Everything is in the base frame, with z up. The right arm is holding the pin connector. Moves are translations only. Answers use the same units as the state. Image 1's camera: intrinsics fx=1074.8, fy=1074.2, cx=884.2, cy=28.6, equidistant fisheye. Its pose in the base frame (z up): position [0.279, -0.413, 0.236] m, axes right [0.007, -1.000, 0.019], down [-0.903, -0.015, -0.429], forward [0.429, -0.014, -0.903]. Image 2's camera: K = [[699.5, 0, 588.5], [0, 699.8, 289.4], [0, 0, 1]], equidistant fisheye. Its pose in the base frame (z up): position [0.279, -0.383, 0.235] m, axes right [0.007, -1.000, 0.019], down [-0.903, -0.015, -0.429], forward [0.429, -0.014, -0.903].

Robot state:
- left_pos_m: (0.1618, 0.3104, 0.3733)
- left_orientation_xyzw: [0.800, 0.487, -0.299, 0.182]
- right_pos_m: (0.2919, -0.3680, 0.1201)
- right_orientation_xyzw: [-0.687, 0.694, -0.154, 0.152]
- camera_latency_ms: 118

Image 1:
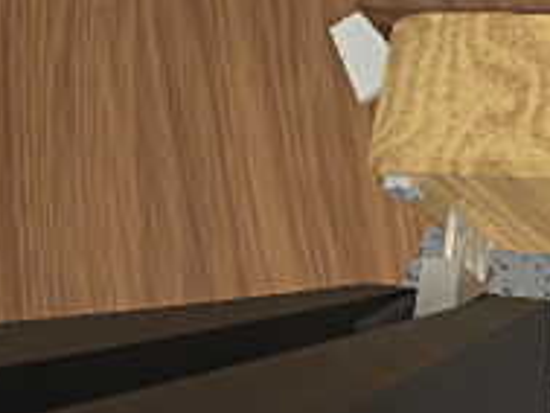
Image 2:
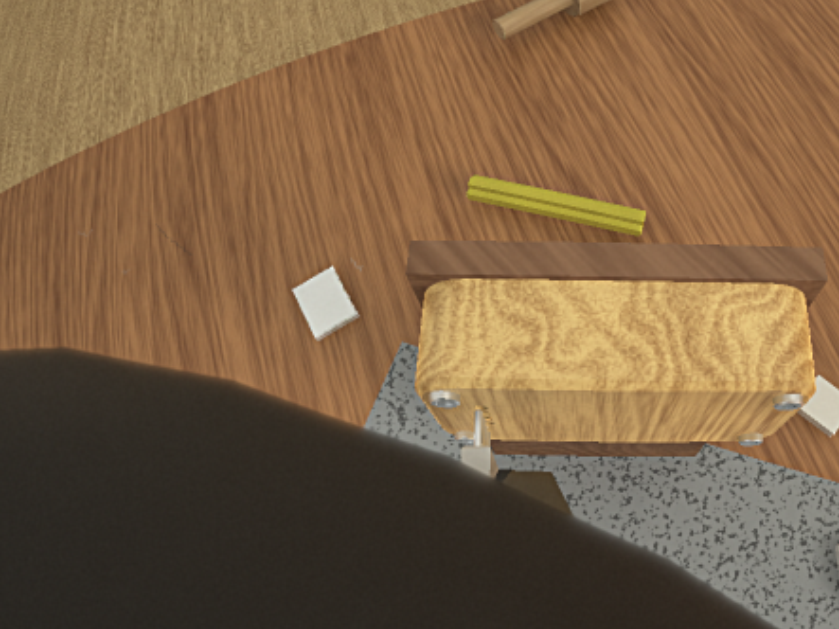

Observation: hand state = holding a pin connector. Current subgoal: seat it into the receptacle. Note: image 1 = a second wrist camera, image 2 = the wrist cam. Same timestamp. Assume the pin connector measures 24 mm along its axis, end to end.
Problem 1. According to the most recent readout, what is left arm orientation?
[0.800, 0.487, -0.299, 0.182]
